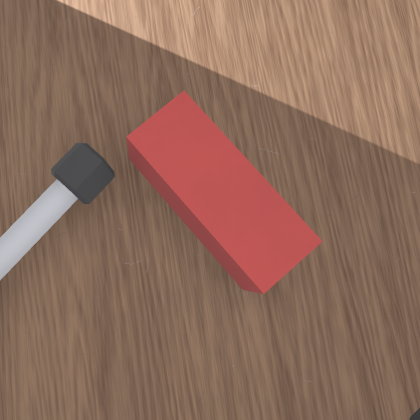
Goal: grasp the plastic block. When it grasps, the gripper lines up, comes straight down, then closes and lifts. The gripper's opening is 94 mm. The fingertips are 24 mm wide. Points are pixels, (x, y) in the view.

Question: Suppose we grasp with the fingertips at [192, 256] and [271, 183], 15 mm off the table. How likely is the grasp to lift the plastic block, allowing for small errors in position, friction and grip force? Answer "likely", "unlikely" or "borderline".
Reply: likely
